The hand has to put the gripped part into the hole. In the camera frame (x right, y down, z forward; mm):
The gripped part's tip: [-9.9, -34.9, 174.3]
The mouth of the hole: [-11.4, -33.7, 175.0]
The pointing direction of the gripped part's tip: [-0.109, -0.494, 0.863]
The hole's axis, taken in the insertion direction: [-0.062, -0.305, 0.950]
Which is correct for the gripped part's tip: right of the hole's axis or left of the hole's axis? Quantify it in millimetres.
right, 1.4 mm
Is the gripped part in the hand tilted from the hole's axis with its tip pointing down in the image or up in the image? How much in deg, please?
up, 12 degrees
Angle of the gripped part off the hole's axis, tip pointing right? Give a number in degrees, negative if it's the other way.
-3
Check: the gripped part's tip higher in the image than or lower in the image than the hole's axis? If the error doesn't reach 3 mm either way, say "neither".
neither
